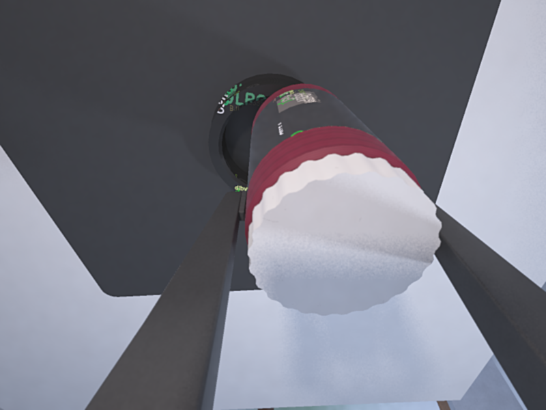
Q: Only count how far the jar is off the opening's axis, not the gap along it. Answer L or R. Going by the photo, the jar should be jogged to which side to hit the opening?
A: L
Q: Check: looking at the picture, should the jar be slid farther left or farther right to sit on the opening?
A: Farther left
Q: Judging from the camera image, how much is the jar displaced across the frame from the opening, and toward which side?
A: 20 mm toward the right
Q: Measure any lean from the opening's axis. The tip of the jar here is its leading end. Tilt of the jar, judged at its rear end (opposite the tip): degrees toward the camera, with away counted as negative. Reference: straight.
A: 1.9°
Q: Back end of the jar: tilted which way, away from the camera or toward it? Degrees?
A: Toward the camera, 1.9°
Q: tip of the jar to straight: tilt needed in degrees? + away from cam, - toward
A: -1.9°
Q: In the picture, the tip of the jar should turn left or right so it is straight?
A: right
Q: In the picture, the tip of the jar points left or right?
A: left
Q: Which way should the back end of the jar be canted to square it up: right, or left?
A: It should be canted left.
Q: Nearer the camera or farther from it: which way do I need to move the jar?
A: Farther from it.
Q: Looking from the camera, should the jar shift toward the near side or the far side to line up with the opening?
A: Far side
